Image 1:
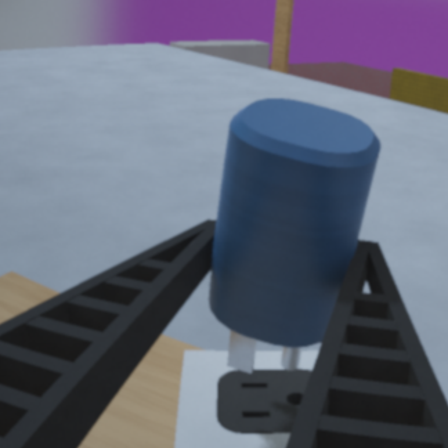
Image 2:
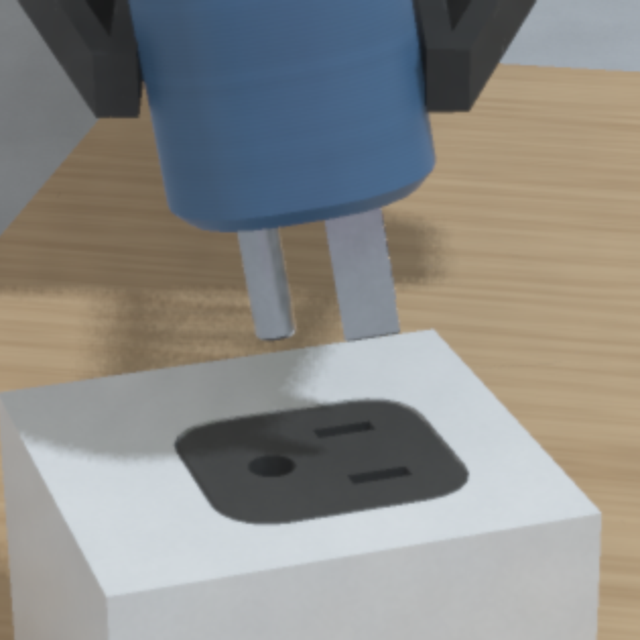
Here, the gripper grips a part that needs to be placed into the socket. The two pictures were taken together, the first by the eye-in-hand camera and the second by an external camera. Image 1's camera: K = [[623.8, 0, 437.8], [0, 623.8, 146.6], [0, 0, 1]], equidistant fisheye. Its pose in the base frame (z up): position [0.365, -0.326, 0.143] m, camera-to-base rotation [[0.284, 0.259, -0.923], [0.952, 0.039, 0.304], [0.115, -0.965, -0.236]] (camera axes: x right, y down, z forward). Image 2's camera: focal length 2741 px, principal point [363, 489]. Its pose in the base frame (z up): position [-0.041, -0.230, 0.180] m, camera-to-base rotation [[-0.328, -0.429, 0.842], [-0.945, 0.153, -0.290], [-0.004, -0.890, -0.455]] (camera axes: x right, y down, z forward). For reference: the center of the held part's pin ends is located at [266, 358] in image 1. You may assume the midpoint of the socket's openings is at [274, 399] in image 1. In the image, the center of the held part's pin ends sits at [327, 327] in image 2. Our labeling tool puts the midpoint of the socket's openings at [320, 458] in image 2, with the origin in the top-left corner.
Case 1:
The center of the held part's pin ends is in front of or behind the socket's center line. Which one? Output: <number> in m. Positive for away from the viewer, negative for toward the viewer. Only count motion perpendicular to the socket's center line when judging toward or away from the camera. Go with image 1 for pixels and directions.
-0.003

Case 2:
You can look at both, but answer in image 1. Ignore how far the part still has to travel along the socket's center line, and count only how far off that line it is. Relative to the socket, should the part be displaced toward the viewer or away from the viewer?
Away from the viewer

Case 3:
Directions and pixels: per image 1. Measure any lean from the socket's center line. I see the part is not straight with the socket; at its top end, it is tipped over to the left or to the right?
It is tipped to the right.

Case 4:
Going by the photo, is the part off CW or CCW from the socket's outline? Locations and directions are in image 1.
It's off 17° CW.

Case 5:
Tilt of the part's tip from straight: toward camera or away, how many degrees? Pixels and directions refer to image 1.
Away, 9°

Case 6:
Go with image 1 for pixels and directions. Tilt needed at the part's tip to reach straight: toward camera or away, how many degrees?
Toward, 9°
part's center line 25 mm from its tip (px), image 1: [279, 278]
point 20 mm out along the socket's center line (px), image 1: [274, 336]
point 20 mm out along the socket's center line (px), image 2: [318, 299]
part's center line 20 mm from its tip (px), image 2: [298, 158]
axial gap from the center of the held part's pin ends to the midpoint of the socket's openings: 0.015 m
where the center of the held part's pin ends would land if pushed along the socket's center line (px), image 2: [328, 446]
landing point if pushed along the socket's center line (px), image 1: [267, 405]
